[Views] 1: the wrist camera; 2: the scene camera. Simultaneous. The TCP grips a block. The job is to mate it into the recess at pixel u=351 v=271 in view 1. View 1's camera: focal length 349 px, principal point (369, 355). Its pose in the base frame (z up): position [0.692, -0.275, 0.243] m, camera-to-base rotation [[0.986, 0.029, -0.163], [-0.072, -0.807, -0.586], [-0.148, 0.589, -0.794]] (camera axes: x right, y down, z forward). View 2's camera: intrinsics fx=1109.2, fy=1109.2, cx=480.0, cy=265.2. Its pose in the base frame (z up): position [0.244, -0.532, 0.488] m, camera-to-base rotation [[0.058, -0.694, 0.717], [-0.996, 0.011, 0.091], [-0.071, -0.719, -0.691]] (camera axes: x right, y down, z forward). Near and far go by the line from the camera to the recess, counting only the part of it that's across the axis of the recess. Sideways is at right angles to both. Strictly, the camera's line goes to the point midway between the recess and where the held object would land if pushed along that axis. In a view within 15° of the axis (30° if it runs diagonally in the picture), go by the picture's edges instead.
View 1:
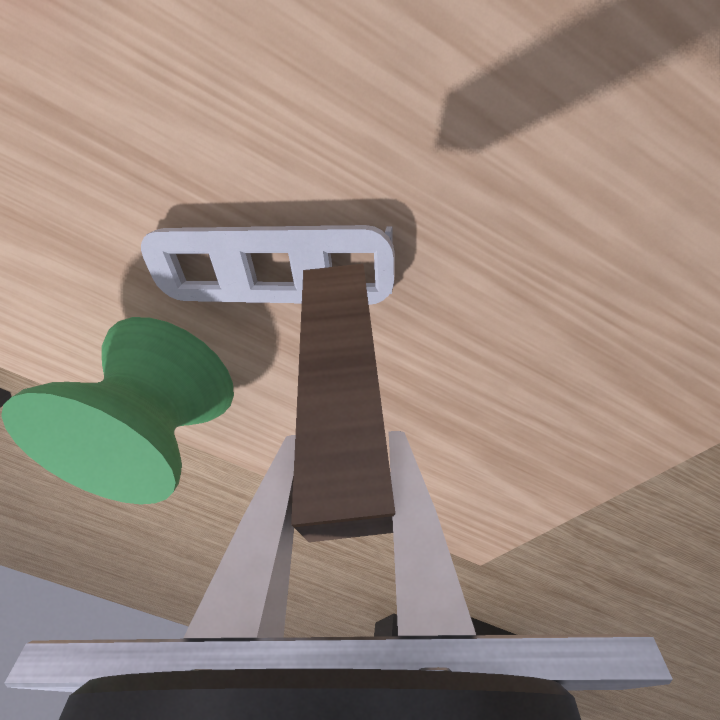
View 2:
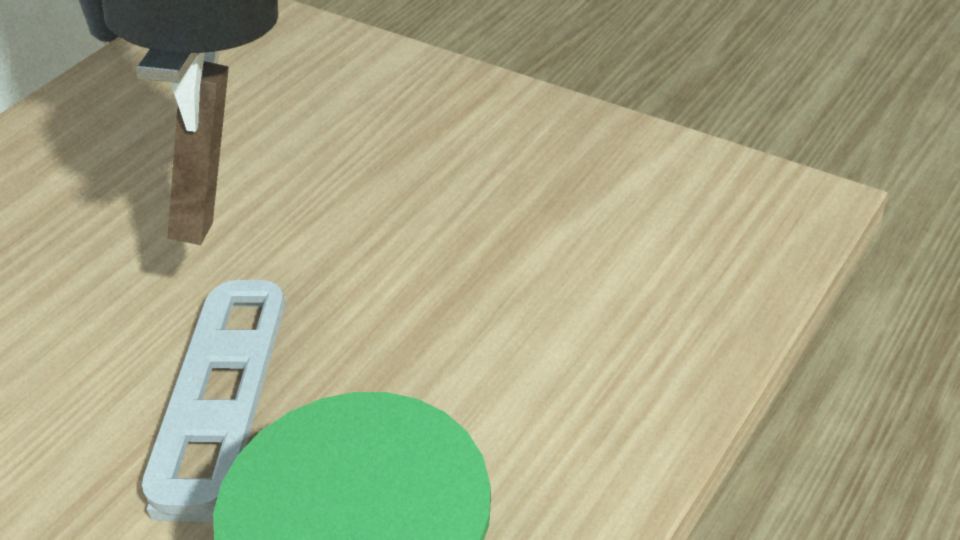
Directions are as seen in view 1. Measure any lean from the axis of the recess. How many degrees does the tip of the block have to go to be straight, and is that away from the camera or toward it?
7°, away from the camera

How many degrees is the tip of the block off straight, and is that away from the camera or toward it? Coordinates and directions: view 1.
7°, toward the camera

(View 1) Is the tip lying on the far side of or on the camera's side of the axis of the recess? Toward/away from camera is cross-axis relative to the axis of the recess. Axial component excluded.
Camera's side

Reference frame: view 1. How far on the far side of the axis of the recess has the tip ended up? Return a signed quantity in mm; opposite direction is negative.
-17.6

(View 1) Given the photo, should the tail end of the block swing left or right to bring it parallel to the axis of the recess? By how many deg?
Left, 19°

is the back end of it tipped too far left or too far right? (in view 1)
right

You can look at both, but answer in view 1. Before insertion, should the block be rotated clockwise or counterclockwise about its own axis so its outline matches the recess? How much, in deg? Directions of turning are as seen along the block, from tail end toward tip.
0°

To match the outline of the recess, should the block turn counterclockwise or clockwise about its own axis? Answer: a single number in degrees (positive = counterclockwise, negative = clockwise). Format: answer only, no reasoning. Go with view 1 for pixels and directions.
0

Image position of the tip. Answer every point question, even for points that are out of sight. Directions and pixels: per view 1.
(336, 283)

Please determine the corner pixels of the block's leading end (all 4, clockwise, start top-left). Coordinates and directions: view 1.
(304, 270), (362, 263), (365, 296), (312, 301)

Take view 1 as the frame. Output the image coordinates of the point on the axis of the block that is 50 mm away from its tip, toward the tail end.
(341, 389)

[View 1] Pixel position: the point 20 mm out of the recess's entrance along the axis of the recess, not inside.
(343, 287)

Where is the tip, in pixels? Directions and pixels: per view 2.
(190, 231)

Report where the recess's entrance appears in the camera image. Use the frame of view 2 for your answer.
(242, 310)

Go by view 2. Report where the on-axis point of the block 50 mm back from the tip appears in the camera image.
(198, 145)

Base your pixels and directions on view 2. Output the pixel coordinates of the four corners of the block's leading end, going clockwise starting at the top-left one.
(180, 217), (211, 224), (200, 245), (168, 238)

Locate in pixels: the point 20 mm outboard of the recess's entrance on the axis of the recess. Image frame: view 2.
(234, 283)

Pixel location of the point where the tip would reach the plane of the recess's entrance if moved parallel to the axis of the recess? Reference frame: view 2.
(214, 302)

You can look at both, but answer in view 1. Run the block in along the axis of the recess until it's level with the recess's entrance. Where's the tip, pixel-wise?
(359, 240)

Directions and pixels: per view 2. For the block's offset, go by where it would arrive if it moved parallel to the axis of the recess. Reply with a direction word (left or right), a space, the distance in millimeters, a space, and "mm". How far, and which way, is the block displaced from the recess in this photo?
left 12.9 mm

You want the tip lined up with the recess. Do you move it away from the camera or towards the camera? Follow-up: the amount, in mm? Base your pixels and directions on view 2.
Towards, 12.5 mm

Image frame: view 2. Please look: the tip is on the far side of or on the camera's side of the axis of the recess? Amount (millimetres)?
Far side, 12.5 mm
